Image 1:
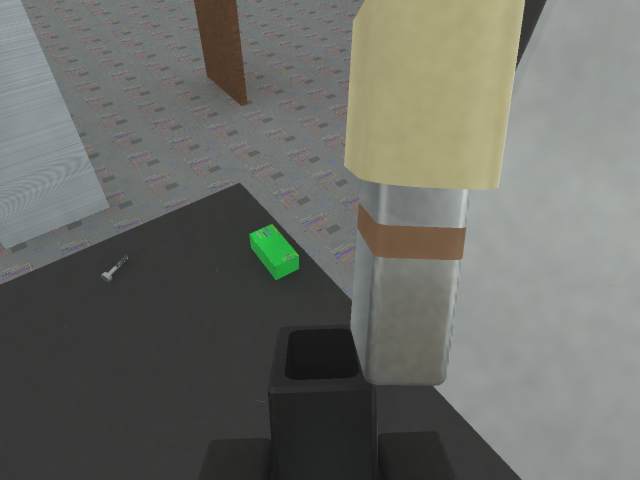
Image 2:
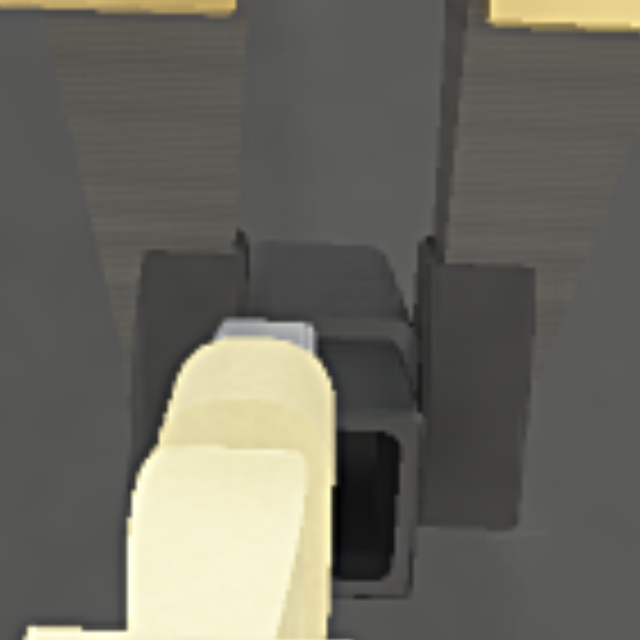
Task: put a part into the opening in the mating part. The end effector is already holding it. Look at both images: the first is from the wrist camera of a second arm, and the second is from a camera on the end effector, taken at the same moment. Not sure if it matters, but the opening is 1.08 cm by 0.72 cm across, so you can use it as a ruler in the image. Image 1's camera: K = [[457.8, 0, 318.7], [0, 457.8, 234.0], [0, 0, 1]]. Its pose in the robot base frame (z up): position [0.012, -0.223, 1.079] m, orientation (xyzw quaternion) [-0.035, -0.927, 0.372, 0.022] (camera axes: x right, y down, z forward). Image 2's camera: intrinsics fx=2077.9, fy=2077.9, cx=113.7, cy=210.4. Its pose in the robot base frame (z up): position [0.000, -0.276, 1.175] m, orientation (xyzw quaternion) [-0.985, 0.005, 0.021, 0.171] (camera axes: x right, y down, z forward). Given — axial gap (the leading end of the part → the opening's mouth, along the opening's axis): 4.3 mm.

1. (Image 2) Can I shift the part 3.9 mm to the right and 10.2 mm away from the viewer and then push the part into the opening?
Not yet. Tilt the part's back end 5 degrees to the right, pivoting on its tip. Roll it 2 degrees clockwise, as seen from its back end. Then make that move, and guide it straight in.
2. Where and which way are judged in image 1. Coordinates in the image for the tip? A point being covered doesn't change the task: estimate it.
[393, 354]
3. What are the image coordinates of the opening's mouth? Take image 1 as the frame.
[321, 351]
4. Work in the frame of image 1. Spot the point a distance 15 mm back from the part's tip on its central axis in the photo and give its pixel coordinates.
[410, 173]
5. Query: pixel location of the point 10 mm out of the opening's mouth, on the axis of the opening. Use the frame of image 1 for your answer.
[317, 259]
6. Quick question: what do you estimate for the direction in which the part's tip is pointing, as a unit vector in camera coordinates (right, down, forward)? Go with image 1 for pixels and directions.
[-0.05, 0.97, 0.23]
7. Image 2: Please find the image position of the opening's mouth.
[344, 505]
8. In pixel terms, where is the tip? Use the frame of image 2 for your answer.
[265, 392]
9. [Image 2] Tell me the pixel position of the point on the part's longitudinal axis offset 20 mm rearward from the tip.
[247, 503]
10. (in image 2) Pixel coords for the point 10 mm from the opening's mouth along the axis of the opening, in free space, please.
[355, 563]
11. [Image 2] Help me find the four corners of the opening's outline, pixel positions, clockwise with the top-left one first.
[295, 427], [402, 432], [391, 582], [286, 577]
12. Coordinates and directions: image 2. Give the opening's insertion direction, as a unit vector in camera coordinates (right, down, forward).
[0.03, -0.23, 0.97]
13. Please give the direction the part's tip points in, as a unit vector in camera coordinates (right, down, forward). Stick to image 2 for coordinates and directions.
[0.12, -0.22, 0.97]
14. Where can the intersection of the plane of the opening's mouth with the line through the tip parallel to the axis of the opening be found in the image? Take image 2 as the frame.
[262, 371]
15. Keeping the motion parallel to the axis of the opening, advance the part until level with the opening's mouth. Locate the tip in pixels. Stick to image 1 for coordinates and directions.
[392, 400]
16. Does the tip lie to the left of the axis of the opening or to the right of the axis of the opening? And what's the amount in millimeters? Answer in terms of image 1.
Right, 6.7 mm
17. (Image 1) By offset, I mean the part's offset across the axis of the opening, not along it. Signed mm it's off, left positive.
-6.7 mm
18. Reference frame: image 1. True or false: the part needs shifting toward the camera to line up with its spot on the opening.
False
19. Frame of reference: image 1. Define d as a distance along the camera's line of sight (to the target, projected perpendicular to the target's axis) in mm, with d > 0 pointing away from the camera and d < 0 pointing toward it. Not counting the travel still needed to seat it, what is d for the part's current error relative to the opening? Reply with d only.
-8.7
